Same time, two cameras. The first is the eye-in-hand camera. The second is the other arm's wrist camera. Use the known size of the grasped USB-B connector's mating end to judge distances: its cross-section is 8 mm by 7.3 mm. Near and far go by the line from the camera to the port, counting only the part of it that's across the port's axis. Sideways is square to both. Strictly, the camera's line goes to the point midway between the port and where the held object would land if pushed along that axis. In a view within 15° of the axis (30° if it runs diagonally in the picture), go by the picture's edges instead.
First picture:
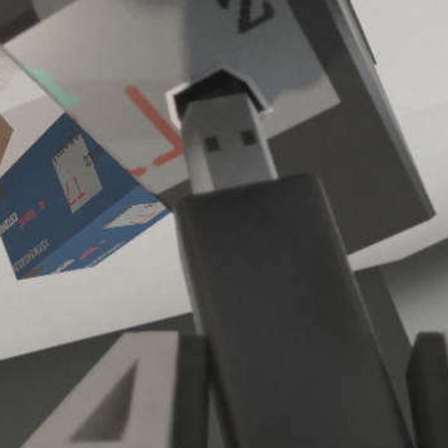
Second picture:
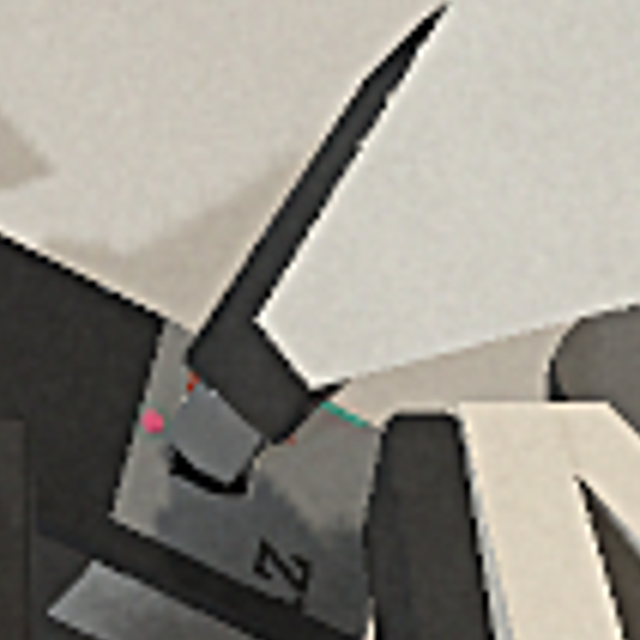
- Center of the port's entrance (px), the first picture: [214, 104]
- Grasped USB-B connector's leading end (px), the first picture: [218, 121]
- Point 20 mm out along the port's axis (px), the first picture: [252, 260]
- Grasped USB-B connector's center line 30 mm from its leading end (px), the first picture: [295, 387]
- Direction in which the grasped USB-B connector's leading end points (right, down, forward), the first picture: [-0.25, -0.87, 0.42]
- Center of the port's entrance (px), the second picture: [214, 455]
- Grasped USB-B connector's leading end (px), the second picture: [216, 440]
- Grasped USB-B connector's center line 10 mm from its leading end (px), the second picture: [260, 379]
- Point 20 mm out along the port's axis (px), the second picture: [328, 338]
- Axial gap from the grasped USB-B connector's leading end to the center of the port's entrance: 1.5 mm
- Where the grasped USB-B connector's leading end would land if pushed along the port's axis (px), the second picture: [208, 448]
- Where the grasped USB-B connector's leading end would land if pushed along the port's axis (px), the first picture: [215, 110]

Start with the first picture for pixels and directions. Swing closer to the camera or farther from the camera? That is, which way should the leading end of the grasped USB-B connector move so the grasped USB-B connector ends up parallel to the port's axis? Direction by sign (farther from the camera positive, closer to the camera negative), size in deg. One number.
5

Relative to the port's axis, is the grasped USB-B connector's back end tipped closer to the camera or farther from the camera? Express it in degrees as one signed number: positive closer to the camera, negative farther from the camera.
-5

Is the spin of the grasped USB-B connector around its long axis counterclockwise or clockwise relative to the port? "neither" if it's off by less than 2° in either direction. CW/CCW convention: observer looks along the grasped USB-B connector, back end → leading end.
Clockwise

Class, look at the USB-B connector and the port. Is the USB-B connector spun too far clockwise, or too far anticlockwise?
clockwise

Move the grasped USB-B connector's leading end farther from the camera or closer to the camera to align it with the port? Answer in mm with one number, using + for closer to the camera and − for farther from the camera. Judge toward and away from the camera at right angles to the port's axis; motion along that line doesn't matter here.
0.8
